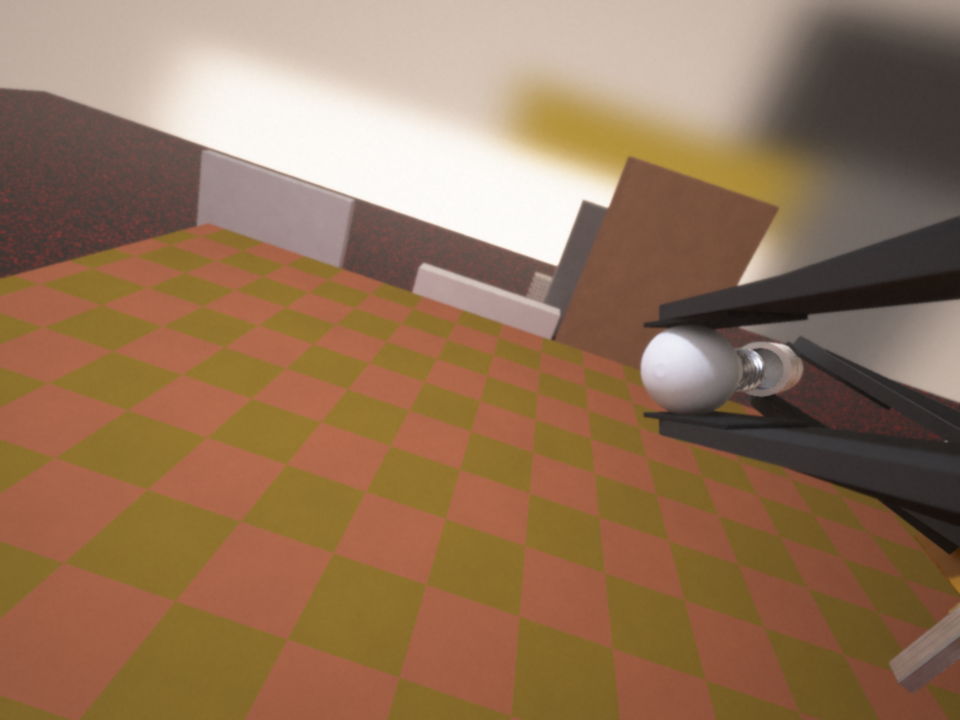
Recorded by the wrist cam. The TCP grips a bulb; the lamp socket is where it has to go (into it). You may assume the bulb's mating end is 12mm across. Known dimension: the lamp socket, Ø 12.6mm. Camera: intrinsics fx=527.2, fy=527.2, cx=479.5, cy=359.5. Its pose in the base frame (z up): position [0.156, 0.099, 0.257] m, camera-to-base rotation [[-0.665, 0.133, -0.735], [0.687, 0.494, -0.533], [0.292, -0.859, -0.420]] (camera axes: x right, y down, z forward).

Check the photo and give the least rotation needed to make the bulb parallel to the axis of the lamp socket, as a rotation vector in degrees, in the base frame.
[-2, -8, 15]

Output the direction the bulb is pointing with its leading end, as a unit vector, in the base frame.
[-0.96, 0.26, -0.01]

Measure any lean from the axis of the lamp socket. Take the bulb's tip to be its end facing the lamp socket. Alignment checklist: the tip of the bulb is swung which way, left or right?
right

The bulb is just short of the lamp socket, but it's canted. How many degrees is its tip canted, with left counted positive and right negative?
-17°

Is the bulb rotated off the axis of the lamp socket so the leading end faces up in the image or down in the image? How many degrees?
1° down

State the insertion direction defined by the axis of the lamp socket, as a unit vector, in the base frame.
[-0.99, 0.00, -0.15]
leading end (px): [745, 370]
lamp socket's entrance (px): [759, 369]
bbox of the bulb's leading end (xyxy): [724, 349, 766, 391]
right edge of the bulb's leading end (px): [766, 370]
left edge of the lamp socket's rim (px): [736, 368]
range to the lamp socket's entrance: 17.9 cm

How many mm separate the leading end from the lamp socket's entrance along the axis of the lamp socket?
Unclear when looking along the axis: roughly 8 to 27 mm. A look from the side would settle it.
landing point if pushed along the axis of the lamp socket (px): [758, 369]
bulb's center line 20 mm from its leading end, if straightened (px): [727, 371]
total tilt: 17°
